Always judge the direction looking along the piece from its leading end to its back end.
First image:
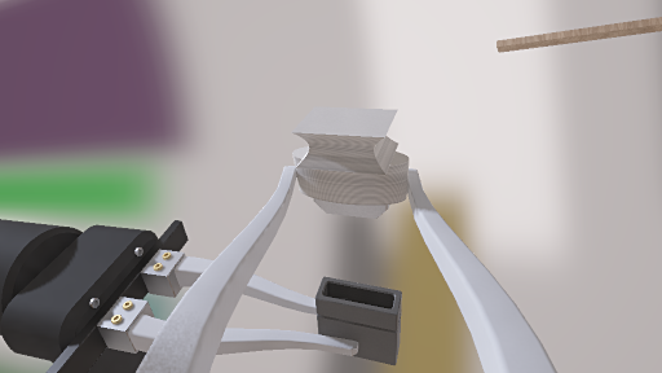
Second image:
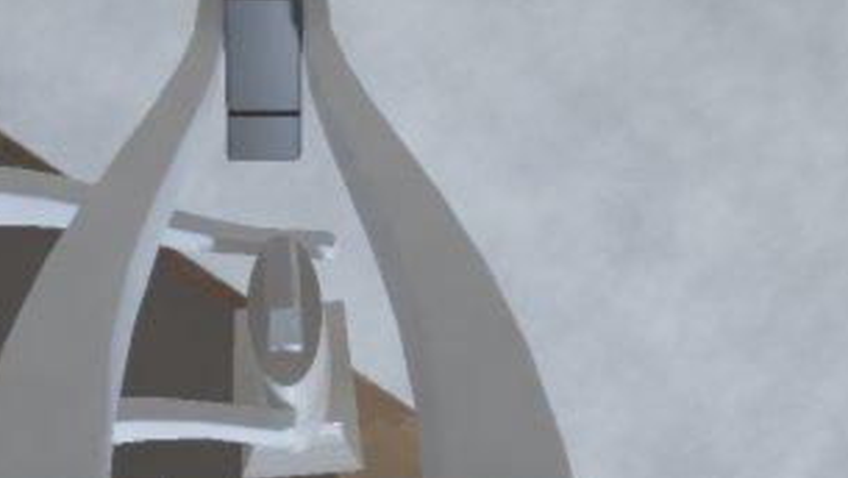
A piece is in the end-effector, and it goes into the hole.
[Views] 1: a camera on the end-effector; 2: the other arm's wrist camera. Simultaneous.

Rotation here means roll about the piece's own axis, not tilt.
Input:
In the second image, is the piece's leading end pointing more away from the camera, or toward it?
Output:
Toward

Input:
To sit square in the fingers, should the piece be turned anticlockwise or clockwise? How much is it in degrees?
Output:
15° clockwise
